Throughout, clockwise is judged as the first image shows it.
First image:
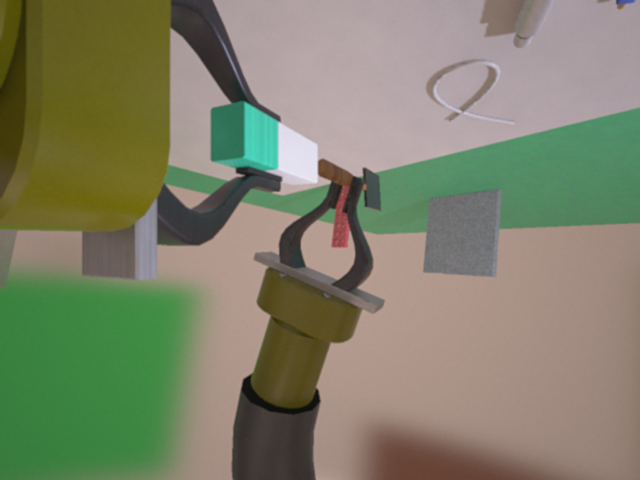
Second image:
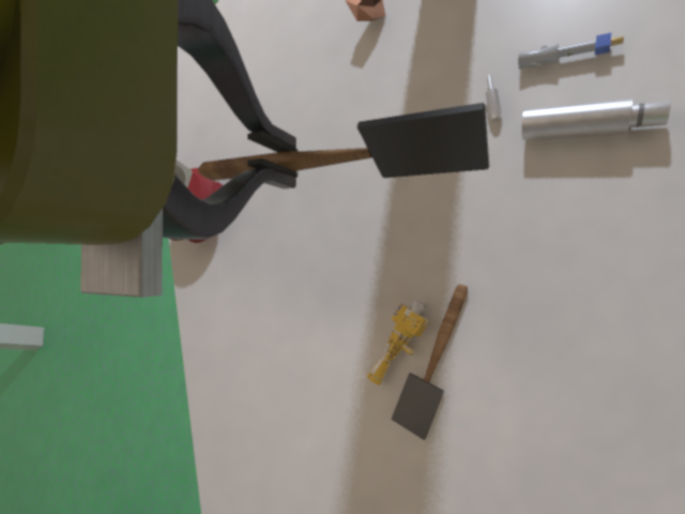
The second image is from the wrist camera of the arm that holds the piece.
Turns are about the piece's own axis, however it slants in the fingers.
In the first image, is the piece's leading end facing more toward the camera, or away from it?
toward
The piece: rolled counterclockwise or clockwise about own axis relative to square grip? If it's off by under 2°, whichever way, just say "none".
counterclockwise
